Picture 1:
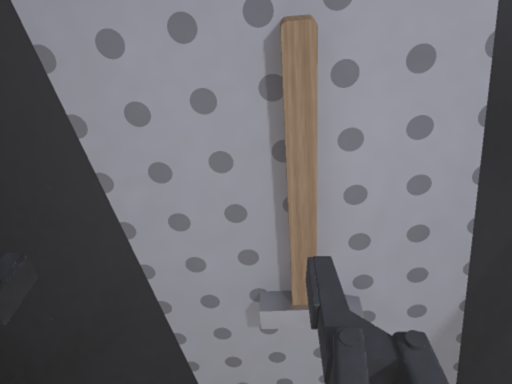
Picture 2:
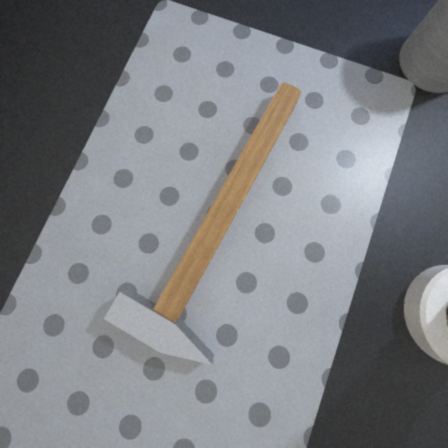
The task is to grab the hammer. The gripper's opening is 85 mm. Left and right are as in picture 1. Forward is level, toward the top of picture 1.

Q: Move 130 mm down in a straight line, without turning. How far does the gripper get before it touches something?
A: All the way
